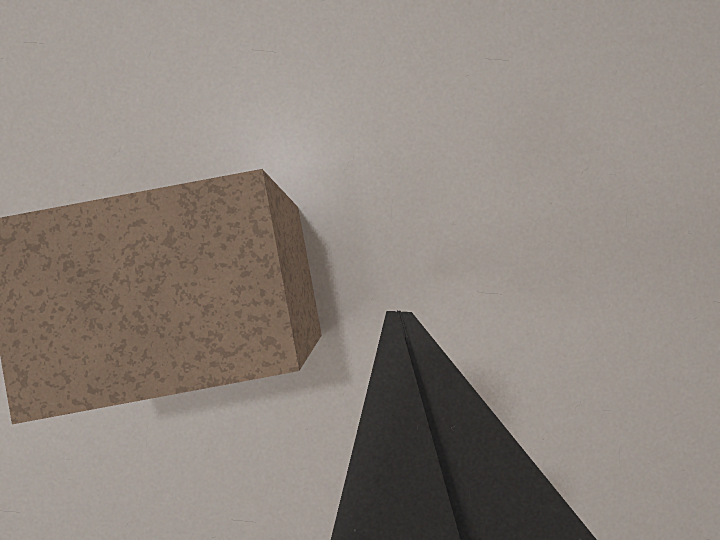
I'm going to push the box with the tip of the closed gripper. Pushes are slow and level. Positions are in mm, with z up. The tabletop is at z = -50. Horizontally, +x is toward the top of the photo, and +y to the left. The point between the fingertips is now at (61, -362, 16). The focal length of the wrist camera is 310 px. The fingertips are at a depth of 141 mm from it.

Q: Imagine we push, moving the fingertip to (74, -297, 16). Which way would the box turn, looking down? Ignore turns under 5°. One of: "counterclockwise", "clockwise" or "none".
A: none
